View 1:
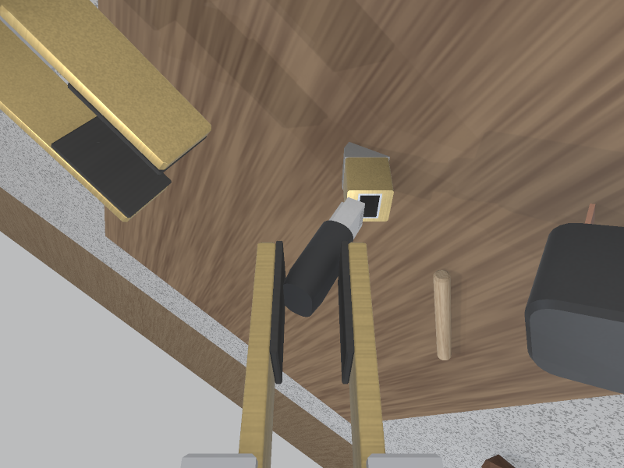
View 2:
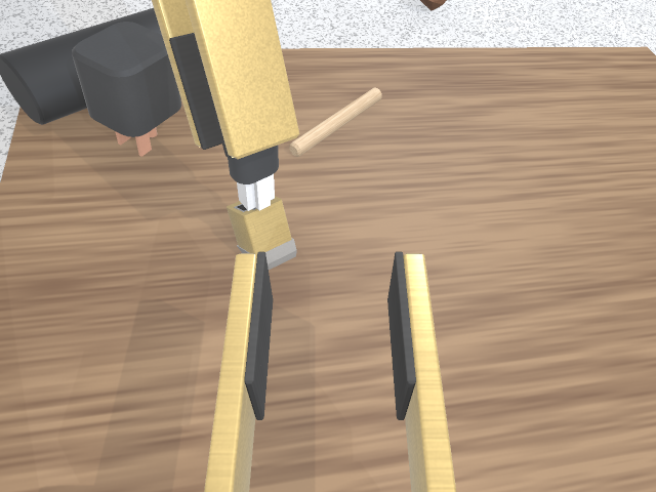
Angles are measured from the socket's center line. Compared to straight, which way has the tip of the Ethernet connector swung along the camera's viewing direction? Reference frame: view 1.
Away from the camera
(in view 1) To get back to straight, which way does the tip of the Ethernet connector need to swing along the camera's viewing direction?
Toward the camera
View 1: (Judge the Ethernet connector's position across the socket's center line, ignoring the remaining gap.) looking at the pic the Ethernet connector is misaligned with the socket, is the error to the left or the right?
to the left
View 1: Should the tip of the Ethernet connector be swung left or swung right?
It should be swung left.
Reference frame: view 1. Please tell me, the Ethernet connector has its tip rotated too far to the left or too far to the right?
Too far to the right.
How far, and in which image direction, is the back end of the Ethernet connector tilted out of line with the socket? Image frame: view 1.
27° to the left
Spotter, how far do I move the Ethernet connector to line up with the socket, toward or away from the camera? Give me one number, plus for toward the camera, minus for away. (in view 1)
-1.1 mm
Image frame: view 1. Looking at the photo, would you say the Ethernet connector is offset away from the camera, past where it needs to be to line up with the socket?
No
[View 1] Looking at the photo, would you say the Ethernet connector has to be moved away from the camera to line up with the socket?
Yes
